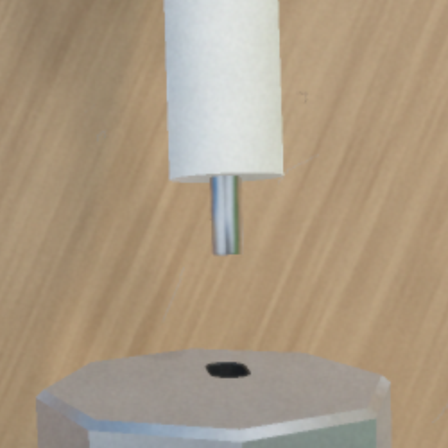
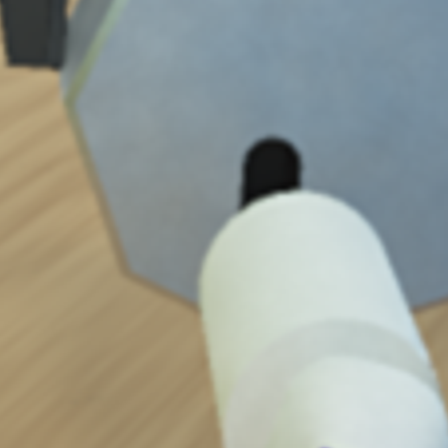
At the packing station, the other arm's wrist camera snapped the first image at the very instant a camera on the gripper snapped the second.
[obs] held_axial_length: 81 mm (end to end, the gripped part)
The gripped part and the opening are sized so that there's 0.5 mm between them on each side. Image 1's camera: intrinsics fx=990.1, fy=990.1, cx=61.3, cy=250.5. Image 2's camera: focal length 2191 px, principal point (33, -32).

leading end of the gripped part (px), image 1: (228, 254)
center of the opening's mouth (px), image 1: (227, 369)
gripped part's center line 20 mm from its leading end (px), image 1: (223, 91)
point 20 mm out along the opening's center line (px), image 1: (222, 206)
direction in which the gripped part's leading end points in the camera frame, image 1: [0.03, 1.00, -0.01]
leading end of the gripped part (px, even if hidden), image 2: (281, 243)
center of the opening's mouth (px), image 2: (270, 189)
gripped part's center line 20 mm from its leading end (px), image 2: (310, 343)
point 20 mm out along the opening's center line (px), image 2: (302, 246)
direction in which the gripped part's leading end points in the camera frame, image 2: [0.01, -0.22, 0.98]
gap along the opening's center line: 14 mm
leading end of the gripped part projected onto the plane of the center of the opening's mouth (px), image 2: (260, 204)
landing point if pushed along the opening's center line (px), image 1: (231, 367)

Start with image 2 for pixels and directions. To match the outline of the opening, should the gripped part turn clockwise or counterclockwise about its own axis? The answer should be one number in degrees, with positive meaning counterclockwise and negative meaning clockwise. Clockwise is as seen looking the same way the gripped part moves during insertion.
14

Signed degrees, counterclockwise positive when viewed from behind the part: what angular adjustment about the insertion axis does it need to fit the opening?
+14

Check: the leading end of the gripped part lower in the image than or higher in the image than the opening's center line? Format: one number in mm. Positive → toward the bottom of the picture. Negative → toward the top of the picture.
1

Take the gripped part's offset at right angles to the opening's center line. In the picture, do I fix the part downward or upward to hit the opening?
Fix it upward in the picture.

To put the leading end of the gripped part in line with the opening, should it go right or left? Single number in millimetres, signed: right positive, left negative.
1

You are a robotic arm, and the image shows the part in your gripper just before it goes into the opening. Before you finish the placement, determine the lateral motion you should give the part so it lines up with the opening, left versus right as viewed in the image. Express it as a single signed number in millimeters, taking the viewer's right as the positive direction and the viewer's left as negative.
+1 mm

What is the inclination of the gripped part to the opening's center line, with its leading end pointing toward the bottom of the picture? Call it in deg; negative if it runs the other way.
-6

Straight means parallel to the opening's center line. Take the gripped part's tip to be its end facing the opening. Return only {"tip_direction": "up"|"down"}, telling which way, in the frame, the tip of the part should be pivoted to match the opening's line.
{"tip_direction": "down"}

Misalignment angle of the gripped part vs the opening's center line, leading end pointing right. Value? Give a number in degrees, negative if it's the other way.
1

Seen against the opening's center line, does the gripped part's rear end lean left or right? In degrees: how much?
1 degree left

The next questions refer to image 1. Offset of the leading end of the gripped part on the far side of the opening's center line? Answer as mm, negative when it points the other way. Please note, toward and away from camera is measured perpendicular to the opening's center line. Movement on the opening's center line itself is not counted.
1

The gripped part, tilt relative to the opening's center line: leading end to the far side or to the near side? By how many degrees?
6 degrees to the near side
